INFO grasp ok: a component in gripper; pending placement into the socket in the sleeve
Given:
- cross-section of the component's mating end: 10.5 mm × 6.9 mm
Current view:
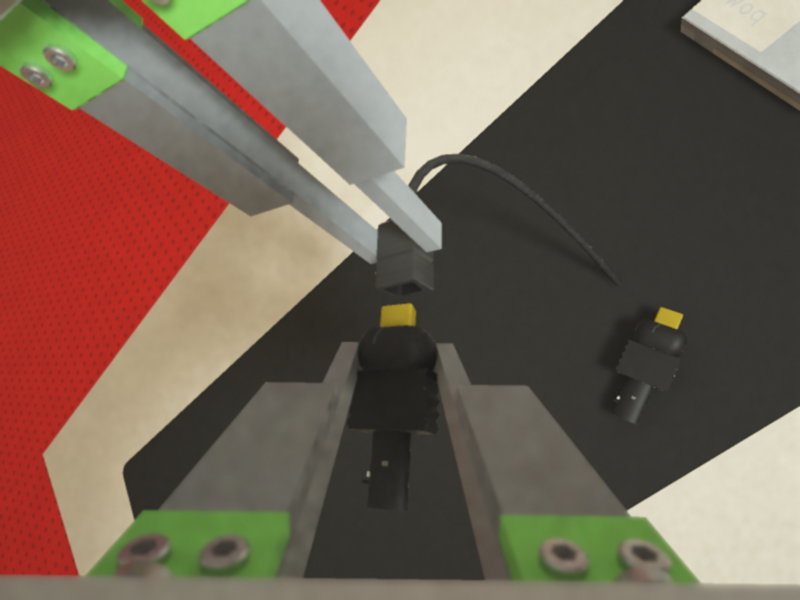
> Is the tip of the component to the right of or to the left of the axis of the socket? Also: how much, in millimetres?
Left, 1 mm

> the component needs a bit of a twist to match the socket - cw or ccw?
ccw

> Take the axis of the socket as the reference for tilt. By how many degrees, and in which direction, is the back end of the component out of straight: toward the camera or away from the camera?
2°, toward the camera
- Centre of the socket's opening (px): (404, 289)
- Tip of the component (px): (400, 308)
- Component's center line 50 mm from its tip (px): (388, 479)
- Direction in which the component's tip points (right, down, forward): [0.07, -0.93, 0.36]
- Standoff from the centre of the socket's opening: 7 mm
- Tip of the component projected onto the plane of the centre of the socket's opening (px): (401, 288)
